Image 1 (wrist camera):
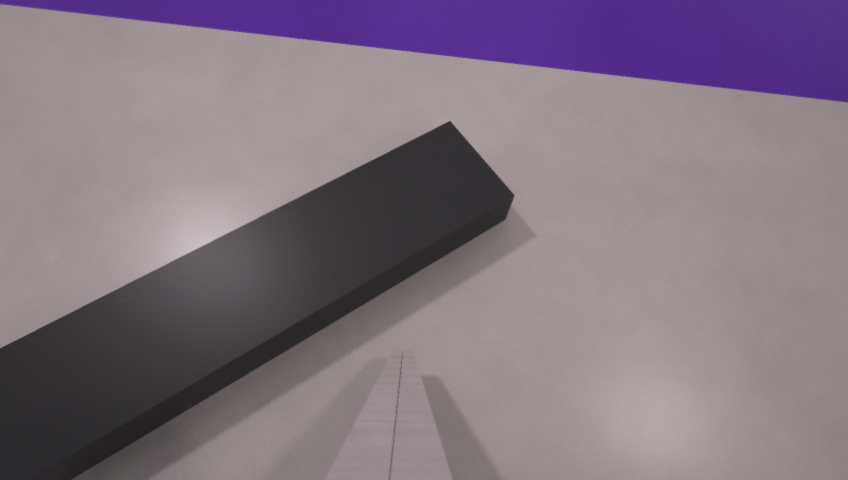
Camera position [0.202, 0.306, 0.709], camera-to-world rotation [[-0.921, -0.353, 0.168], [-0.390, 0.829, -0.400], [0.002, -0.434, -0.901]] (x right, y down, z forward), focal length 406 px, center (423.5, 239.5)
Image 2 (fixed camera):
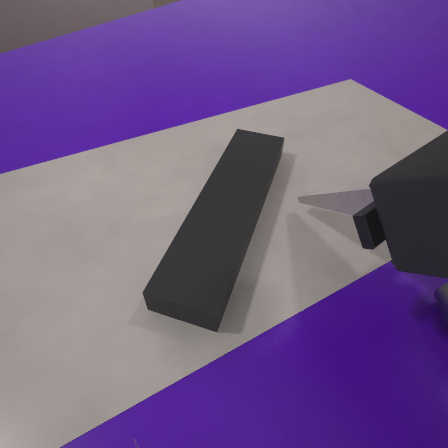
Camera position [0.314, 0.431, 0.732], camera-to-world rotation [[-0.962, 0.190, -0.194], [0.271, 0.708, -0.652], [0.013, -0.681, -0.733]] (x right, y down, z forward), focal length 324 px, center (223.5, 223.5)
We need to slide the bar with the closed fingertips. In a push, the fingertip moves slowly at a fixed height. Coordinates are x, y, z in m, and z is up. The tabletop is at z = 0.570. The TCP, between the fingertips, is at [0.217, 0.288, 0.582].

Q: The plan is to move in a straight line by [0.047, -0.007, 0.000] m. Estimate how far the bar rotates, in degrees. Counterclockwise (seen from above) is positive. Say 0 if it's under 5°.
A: 0

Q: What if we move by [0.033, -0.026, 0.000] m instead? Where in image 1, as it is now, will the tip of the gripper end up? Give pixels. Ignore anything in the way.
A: [346, 244]

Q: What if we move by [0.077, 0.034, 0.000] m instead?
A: [127, 359]

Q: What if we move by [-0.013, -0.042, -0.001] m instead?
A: [486, 255]

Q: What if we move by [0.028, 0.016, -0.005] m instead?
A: [299, 369]
